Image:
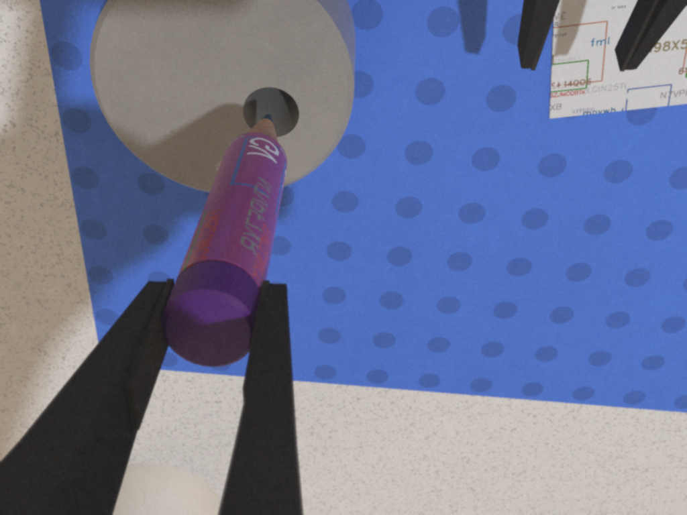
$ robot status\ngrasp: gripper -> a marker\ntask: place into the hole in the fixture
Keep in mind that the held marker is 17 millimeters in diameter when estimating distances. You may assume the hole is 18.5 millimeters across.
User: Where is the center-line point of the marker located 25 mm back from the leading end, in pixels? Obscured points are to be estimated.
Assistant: x=260, y=145
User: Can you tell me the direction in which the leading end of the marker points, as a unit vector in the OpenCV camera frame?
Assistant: [0.00, -0.50, 0.87]
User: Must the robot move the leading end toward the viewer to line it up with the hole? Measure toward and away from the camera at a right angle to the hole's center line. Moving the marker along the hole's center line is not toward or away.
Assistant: no
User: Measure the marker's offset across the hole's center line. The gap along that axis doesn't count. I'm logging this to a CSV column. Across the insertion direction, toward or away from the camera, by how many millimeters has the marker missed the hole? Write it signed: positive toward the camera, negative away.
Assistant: 4.8
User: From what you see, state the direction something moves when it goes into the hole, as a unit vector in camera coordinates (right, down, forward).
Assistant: [0.03, -0.64, 0.77]
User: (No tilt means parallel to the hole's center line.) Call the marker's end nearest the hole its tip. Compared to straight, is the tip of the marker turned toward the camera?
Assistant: No
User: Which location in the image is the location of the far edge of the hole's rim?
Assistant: x=266, y=136
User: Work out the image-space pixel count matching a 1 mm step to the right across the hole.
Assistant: 3.1
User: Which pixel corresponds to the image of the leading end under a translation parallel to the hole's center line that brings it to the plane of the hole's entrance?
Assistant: x=271, y=99
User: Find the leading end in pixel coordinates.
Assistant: x=268, y=116
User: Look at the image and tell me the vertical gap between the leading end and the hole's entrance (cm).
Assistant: 1.10
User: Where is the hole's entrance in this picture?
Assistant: x=271, y=112
